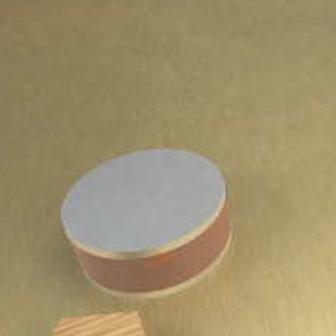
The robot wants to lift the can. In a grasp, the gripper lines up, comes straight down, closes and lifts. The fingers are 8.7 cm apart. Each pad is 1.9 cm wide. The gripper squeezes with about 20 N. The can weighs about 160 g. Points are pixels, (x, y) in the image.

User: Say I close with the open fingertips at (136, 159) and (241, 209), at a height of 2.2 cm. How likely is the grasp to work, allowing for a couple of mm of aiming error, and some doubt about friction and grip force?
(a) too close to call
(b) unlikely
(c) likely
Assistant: a
